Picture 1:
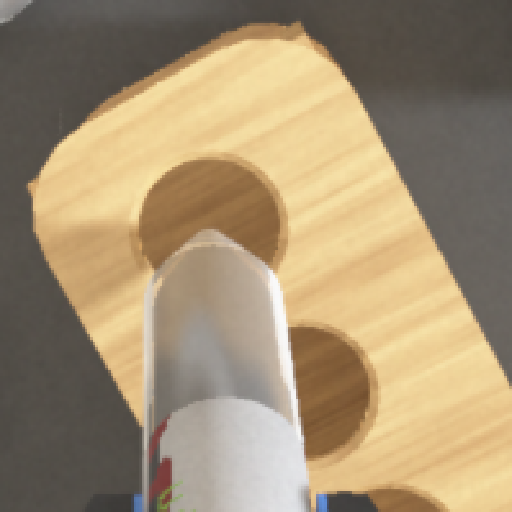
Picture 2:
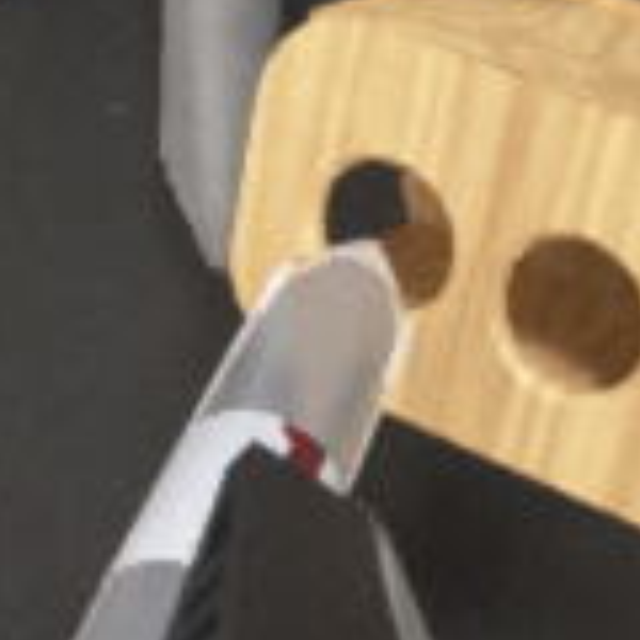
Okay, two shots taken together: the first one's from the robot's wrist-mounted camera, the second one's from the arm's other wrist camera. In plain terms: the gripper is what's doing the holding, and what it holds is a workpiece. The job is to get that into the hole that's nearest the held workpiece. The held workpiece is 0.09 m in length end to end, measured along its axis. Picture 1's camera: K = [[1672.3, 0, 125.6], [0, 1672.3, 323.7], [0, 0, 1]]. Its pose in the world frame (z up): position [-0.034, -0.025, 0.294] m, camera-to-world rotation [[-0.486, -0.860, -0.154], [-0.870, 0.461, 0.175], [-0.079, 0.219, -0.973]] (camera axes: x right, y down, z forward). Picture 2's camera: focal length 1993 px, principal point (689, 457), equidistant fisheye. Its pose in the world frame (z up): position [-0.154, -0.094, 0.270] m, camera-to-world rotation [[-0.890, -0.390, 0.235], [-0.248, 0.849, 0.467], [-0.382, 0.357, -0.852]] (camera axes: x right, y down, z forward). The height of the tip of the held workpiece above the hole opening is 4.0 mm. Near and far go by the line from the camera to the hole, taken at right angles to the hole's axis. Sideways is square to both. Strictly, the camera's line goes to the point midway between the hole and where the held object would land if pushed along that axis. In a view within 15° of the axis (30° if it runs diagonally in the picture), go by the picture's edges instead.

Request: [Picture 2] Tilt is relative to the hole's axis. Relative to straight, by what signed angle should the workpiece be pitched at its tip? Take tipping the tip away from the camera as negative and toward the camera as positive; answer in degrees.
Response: +10°

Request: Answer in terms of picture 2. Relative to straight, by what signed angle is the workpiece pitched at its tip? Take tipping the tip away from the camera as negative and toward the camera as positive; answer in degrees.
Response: -10°

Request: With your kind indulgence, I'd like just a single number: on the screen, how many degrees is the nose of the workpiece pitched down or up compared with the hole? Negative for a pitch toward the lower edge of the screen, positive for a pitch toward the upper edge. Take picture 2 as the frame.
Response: +18°
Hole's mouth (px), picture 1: (208, 230)
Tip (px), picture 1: (208, 243)
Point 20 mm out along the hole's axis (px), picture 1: (203, 259)
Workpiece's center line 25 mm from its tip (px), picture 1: (216, 354)
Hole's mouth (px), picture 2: (379, 240)
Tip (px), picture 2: (367, 256)
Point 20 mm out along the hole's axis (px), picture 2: (281, 292)
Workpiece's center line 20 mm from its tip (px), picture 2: (322, 347)
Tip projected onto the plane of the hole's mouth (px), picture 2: (385, 246)
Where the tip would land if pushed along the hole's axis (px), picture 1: (209, 238)
